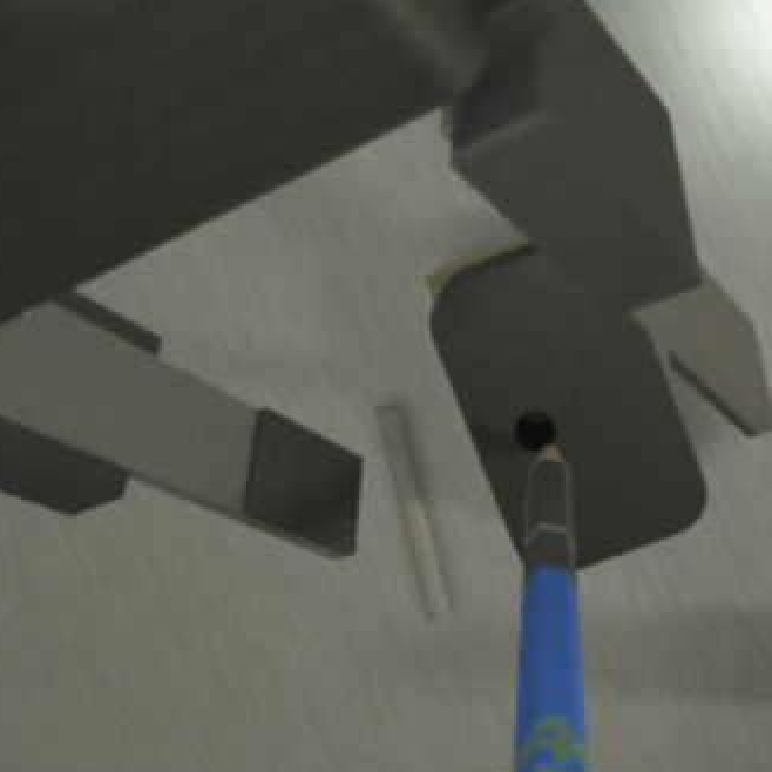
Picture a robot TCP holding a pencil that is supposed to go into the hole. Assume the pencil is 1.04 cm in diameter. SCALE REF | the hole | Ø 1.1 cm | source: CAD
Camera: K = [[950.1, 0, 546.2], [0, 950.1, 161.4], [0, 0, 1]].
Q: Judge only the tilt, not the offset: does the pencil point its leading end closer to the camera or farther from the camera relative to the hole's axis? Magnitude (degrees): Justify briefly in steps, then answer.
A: Leading end at (549, 444)
50 mm back along its center line: (549, 529)
If it were straight, that would be at (549, 529)
The difference has a component of 0.0 px closer to the camera
At about 4.61 px/mm, that's 0.0 / 4.61 = 0.0 mm
Its rear end leans asin(0.0 / 50) = 0° that way
=> 0°
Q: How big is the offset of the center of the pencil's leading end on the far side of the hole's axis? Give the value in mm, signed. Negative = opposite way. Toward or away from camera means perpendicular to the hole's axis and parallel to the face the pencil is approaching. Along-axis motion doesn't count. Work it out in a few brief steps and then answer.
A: Leading end at (549, 444), hole at (535, 431)
Gap along the axis ≈ 0.2 mm
Pushed straight in, it lands at (549, 443)
Its miss has a component of 12.0 px farther from the camera
Scale that way ≈ 3.71 px/mm
Offset = 12.0 / 3.71 = 3.2 mm
=> 3.2
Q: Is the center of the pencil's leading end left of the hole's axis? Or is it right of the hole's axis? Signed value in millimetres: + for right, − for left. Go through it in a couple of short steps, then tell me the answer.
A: Leading end at (549, 444), hole at (535, 431)
Gap along the axis ≈ 0.2 mm
Pushed straight in, it lands at (549, 443)
Its miss has a component of 14.3 px right
Scale that way ≈ 3.79 px/mm
Offset = 14.3 / 3.79 = 3.8 mm
=> 3.8
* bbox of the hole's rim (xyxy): [514, 411, 556, 452]
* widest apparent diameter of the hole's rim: 42 px
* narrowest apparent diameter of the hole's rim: 41 px
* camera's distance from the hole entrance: 26.1 cm
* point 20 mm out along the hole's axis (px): (534, 460)
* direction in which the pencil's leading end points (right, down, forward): [0.00, -0.06, 1.00]
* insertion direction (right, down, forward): [0.00, -0.06, 1.00]
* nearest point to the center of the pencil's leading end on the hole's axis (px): (535, 431)
